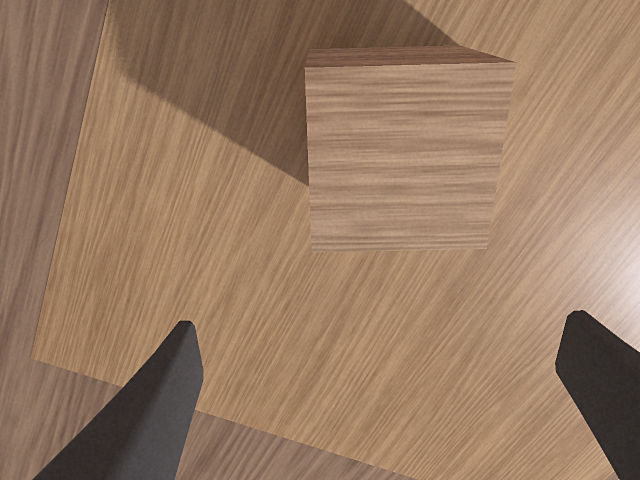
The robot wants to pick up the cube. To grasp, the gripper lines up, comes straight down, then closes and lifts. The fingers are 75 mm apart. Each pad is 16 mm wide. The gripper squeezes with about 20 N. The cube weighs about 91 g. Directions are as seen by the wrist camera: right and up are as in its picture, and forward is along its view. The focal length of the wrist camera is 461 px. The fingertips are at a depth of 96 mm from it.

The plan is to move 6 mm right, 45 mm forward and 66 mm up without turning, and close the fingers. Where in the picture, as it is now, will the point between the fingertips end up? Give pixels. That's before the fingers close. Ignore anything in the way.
(380, 94)

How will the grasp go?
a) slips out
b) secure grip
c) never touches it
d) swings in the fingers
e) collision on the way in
b

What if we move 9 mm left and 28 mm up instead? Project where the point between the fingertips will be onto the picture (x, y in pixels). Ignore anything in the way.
(335, 208)

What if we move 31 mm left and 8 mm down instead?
(229, 384)

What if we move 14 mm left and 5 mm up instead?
(313, 321)

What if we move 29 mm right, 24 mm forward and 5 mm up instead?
(476, 303)

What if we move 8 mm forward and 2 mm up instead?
(374, 328)
